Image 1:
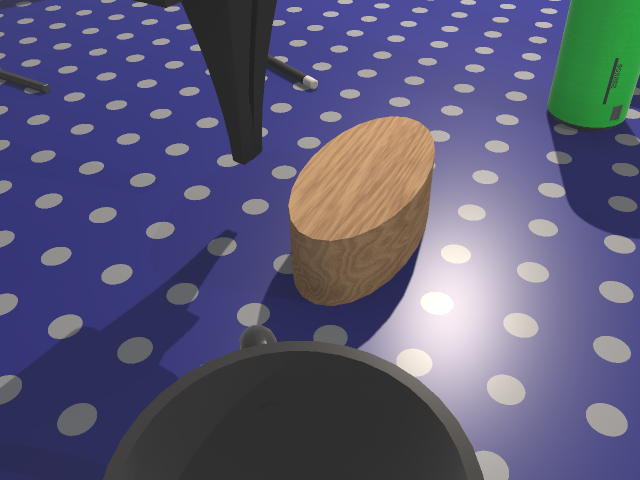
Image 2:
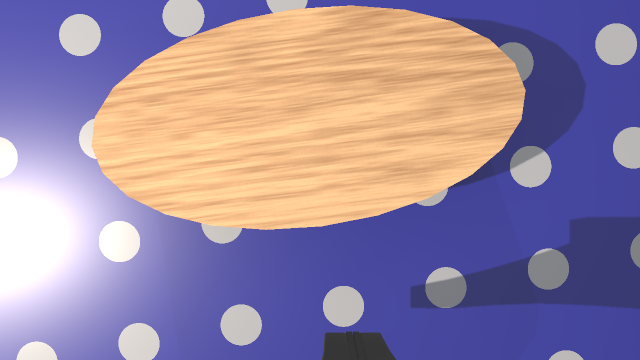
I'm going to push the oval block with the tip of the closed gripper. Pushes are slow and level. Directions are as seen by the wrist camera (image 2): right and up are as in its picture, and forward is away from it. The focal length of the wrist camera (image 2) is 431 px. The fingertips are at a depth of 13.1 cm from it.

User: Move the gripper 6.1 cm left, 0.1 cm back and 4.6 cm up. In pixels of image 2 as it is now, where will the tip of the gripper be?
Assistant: [151, 193]

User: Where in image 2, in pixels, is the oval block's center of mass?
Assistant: [309, 125]

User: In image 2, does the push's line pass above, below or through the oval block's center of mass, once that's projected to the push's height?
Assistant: Below it

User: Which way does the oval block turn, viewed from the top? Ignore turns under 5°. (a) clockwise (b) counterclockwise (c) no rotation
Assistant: a

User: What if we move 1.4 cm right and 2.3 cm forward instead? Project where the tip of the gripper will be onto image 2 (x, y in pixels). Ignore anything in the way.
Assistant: [386, 319]

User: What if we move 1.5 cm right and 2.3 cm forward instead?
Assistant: [390, 319]

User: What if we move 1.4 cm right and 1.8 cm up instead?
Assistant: [398, 283]

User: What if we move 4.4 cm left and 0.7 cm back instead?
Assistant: [203, 353]

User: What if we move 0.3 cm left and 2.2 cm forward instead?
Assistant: [338, 319]
